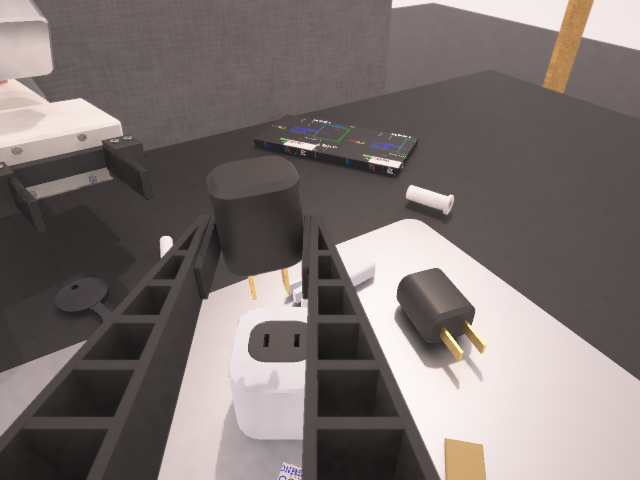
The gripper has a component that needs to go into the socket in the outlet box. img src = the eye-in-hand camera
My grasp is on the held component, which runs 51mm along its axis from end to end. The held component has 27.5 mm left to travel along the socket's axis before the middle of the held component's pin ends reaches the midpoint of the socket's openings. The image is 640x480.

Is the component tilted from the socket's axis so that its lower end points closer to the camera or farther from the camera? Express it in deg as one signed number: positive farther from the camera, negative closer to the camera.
0
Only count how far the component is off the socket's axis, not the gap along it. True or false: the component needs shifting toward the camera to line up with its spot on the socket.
True
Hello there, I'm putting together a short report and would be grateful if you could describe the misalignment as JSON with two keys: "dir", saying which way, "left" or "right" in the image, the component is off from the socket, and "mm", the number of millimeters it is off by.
{"dir": "left", "mm": 2.8}
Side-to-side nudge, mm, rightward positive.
2.8 mm
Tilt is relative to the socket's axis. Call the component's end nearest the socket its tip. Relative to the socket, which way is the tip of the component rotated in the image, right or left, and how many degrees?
Right, 2 degrees
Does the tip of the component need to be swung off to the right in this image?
No.
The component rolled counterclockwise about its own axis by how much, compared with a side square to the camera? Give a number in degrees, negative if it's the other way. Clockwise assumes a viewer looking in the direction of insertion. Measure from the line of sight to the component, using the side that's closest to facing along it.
5
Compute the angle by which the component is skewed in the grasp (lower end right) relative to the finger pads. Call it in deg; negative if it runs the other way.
3
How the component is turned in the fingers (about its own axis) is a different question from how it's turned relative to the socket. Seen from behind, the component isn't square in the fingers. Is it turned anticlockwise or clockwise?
anticlockwise
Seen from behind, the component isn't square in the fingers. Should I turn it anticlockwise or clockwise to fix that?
clockwise
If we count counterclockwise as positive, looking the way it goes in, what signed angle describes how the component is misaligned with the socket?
16°
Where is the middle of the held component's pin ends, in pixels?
(270, 291)
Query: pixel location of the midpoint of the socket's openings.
(281, 340)
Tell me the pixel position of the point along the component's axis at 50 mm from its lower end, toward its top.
(252, 175)
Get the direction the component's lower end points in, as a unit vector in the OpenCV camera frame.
[0.04, 0.79, 0.61]
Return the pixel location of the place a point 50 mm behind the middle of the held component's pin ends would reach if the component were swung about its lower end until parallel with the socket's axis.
(259, 175)
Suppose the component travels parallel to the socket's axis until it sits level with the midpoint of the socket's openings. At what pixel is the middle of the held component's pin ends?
(274, 338)
